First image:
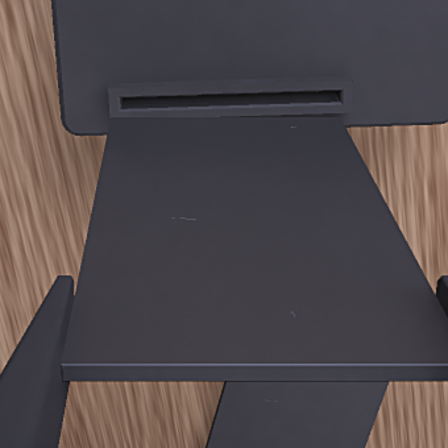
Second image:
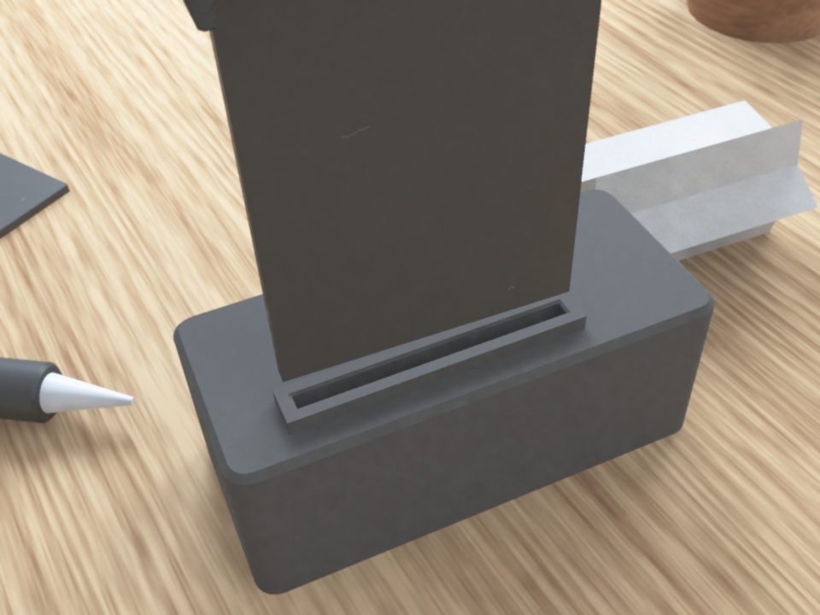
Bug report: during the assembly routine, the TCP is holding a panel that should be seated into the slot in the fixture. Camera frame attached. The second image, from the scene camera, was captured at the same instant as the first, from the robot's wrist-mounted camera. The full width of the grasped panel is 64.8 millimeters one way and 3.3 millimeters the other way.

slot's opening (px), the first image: x=230, y=100
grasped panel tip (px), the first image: x=225, y=122
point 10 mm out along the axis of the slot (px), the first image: x=233, y=114
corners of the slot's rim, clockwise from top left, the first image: x=119, y=98, x=341, y=91, x=341, y=102, x=120, y=110
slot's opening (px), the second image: x=434, y=351
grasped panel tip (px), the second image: x=428, y=330
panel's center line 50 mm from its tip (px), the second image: x=421, y=129
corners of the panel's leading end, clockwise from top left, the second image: x=278, y=371, x=561, y=282, x=569, y=292, x=283, y=383
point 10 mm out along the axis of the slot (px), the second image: x=433, y=319
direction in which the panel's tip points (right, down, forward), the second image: [0.04, 0.71, 0.70]
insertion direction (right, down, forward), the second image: [0.04, 0.71, 0.70]
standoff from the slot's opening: 10.1 mm
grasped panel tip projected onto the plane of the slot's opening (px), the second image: x=429, y=362
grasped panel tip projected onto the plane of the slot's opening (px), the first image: x=223, y=108

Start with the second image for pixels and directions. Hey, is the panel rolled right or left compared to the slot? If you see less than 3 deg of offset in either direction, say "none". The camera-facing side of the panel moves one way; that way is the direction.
none

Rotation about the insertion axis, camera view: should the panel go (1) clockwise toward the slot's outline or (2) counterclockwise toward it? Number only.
2

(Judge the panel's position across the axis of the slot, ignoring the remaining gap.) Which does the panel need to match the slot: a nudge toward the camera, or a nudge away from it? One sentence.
It needs a nudge away from the camera.

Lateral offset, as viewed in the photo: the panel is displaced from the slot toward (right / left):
Left

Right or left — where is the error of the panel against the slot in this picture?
Left

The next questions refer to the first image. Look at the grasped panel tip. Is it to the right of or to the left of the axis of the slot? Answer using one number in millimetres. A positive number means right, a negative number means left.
-2.5
